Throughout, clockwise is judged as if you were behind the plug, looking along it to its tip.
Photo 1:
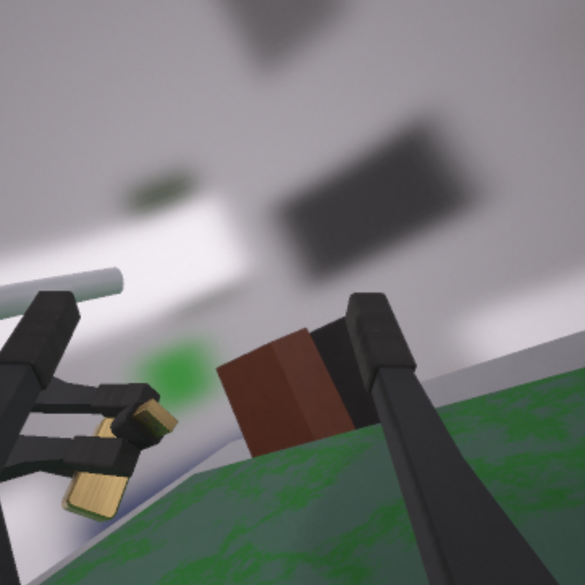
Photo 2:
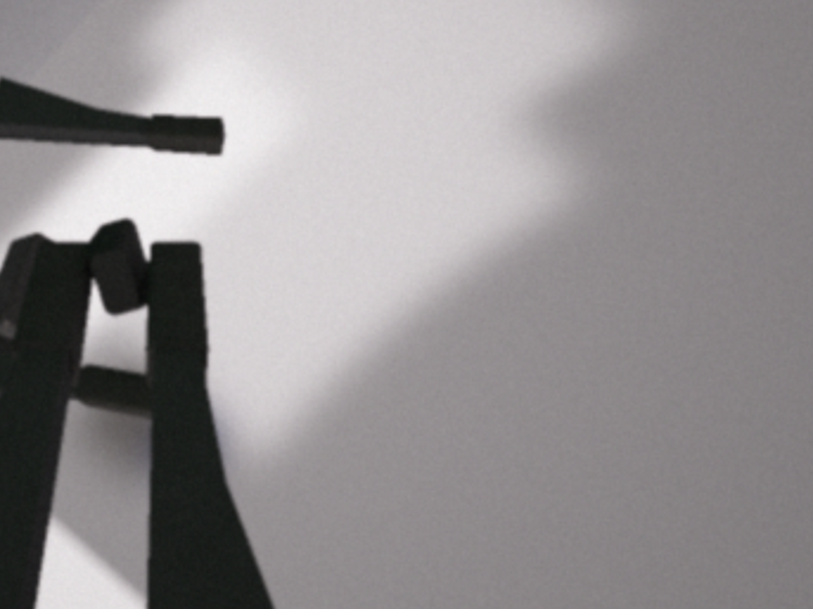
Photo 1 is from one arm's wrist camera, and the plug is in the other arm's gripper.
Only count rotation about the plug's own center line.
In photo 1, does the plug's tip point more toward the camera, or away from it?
toward

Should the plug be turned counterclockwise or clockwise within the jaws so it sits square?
clockwise

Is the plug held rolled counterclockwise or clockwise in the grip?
counterclockwise
